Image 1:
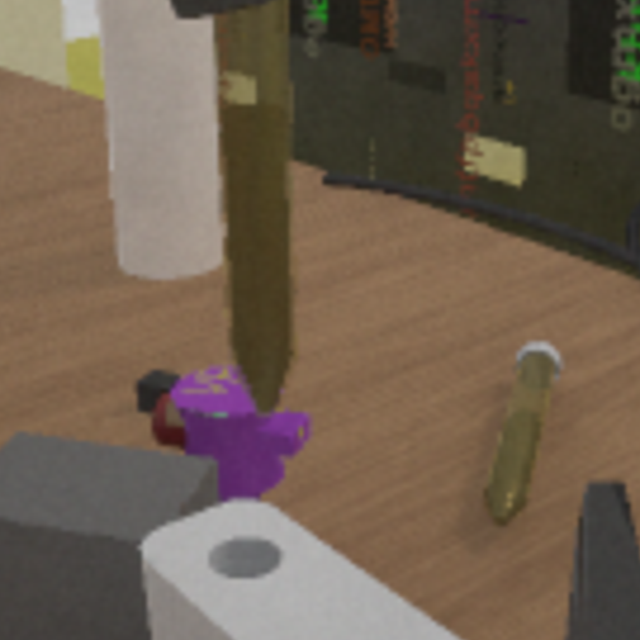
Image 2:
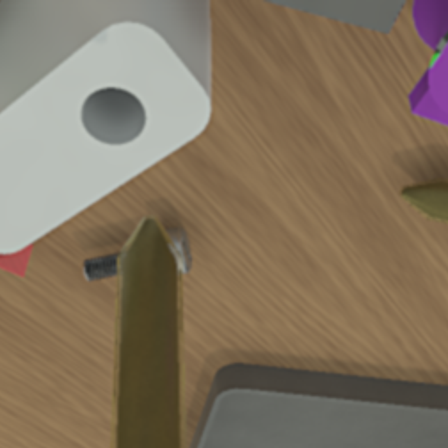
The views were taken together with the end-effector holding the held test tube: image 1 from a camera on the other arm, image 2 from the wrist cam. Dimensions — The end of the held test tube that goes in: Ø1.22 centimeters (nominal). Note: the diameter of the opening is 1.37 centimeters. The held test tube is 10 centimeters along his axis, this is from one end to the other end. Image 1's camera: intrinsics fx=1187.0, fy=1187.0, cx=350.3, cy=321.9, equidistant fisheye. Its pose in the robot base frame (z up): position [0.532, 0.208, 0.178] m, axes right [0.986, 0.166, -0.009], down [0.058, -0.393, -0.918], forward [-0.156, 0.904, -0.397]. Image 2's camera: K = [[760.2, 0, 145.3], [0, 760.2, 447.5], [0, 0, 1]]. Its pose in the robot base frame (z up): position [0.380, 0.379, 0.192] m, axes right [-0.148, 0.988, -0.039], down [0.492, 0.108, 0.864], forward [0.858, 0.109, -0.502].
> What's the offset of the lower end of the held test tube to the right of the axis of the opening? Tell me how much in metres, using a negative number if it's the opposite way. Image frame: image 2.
+0.0088
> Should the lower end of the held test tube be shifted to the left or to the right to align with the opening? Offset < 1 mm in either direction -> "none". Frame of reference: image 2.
Left
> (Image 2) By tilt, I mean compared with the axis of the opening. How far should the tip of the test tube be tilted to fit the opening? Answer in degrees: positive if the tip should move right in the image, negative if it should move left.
+1.7°
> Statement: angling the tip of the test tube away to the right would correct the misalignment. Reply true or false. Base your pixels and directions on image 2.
true
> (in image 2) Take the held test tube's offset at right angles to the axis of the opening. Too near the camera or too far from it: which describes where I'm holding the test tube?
Too far from it.
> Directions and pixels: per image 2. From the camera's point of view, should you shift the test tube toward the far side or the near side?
The near side
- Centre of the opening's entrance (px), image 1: [245, 557]
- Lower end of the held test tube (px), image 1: [266, 414]
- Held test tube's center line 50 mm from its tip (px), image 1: [254, 140]
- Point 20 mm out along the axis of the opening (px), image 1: [239, 463]
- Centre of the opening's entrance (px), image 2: [113, 117]
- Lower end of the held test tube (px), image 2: [150, 220]
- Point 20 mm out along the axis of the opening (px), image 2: [107, 183]
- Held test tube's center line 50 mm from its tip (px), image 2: [148, 439]
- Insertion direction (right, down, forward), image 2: [0.04, -0.86, 0.50]
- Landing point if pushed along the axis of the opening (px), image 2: [154, 135]
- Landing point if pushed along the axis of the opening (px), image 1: [271, 532]
